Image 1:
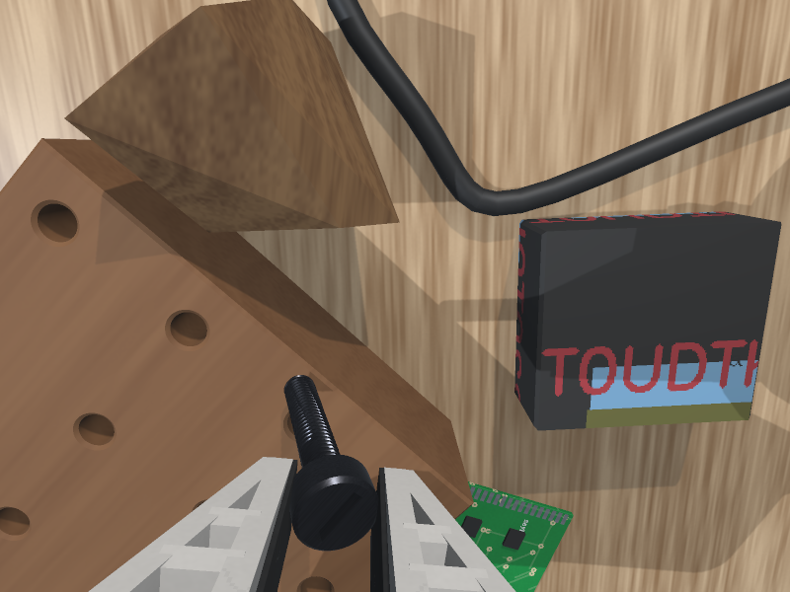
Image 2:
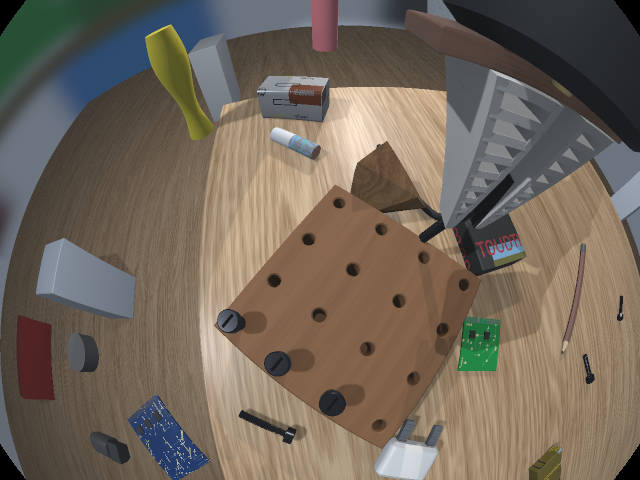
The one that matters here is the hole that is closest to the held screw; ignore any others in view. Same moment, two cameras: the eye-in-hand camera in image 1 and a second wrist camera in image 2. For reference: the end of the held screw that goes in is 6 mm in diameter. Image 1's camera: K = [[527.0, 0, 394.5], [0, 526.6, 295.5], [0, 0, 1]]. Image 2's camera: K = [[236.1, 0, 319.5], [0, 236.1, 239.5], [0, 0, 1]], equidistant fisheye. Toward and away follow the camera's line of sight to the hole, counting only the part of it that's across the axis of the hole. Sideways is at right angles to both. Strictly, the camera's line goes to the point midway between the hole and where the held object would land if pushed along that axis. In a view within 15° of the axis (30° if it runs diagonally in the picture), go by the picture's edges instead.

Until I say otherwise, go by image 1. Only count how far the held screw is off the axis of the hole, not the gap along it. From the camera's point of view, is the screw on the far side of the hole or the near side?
The near side
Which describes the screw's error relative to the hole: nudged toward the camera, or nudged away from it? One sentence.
It's nudged toward the camera.
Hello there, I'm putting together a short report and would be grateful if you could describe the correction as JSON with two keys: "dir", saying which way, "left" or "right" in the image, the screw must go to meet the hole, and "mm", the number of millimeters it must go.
{"dir": "right", "mm": 2.8}
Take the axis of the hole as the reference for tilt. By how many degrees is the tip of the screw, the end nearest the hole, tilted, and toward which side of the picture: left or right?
15° to the left
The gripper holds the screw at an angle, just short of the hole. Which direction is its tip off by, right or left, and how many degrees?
Left, 15 degrees
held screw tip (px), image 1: [299, 388]
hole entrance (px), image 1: [304, 425]
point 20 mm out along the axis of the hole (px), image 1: [288, 485]
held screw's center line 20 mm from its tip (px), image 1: [316, 446]
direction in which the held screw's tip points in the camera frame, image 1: [-0.30, -0.29, 0.91]
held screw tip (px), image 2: [422, 238]
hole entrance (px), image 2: [424, 257]
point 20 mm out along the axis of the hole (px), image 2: [439, 243]
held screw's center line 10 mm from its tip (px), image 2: [433, 230]
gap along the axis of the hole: 0.0041 m
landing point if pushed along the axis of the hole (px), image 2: [420, 241]
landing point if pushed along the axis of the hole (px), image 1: [302, 379]
